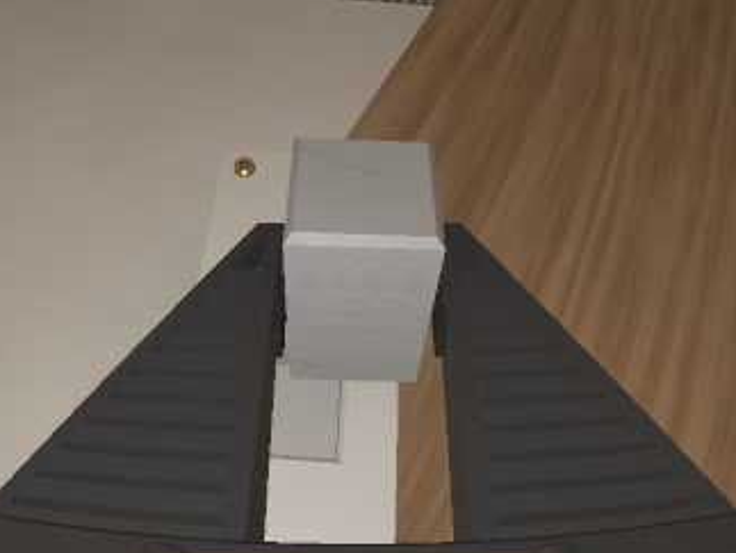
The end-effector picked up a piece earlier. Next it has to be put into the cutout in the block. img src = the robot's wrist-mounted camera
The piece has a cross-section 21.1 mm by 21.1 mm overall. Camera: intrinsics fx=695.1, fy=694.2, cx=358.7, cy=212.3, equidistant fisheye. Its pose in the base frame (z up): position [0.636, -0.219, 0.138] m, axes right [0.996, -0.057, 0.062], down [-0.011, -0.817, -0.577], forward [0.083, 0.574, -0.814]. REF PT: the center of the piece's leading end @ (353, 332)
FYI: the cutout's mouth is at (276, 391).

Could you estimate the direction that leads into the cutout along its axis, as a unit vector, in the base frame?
[0.00, 0.00, -1.00]

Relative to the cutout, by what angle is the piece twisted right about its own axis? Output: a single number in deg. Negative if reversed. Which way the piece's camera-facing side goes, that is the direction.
2

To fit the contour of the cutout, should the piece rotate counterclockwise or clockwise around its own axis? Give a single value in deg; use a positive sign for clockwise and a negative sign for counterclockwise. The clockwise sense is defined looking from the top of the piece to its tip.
2

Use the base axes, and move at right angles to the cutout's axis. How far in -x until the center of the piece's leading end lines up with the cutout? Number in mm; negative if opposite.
14

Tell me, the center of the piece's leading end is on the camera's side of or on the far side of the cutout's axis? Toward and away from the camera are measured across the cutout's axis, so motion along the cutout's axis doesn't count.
far side

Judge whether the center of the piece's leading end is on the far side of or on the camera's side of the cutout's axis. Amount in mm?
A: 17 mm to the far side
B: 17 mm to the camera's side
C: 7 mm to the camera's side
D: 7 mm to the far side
D

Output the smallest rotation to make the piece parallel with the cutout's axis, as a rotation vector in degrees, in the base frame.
[8, 0, 0]

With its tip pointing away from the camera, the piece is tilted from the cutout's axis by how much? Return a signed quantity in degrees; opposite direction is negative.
-8
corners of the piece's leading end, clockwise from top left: (303, 289), (403, 292), (407, 379), (297, 376)
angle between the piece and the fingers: 86 deg
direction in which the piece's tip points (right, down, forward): [-0.05, 0.69, 0.72]
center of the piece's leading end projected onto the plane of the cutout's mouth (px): (350, 357)
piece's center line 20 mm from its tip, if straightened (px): (360, 277)
